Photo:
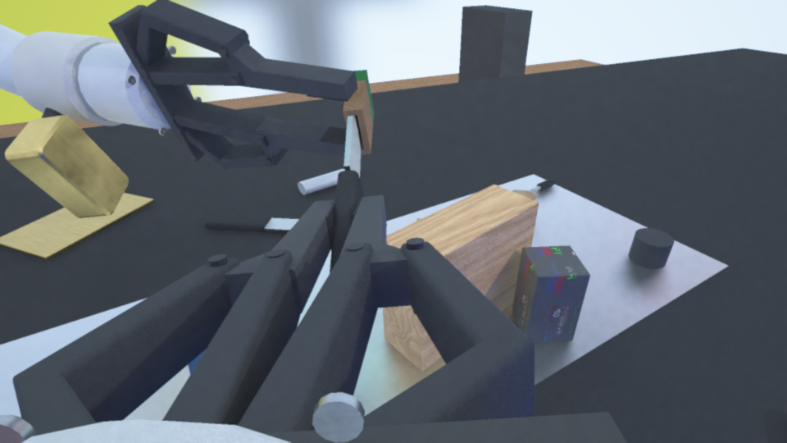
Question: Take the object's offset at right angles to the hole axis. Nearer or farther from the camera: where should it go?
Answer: farther
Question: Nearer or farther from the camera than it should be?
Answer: nearer
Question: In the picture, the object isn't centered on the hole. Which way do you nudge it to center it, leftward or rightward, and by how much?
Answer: Rightward, 2 mm
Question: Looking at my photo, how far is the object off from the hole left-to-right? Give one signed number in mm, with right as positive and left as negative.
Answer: -2 mm
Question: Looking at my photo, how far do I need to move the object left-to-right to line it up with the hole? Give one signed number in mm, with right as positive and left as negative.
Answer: +2 mm
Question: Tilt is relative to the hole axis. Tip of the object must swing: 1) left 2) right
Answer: 2
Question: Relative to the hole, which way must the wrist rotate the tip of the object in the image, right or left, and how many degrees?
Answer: Right, 2.6 degrees
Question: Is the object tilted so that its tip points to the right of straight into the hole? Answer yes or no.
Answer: no
